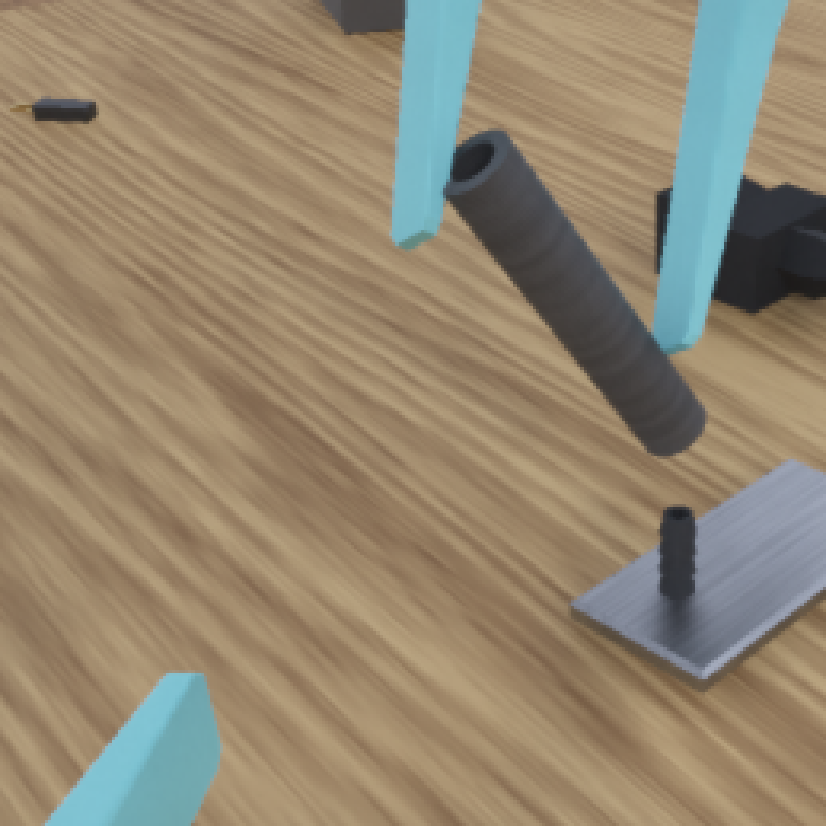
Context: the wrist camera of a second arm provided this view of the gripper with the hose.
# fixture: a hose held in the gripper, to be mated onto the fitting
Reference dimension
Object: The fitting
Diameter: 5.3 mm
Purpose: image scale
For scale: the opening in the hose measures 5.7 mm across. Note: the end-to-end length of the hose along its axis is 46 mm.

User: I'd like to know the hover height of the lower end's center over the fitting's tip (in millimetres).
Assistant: 12.1
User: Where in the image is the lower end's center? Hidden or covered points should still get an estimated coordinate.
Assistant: (675, 429)
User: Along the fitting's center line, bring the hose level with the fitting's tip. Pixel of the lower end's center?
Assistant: (674, 507)
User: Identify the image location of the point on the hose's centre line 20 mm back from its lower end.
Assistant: (598, 327)
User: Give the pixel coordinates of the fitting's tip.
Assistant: (678, 513)
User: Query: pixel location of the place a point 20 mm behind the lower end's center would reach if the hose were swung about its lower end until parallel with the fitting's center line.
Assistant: (678, 286)
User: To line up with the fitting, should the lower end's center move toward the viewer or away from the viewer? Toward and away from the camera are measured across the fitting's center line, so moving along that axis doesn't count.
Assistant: toward
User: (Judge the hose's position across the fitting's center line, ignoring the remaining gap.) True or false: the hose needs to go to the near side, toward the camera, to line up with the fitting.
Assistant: True
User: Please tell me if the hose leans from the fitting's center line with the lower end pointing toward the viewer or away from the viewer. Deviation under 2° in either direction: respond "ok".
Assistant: away
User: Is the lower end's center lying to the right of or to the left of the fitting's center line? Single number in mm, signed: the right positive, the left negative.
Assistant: -0.6
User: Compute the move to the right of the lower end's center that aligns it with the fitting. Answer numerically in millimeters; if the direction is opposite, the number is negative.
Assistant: 0.6
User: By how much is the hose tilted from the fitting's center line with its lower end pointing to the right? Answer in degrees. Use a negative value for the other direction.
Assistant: 28
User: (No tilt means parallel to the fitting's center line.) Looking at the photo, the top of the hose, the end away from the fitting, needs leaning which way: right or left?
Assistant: right
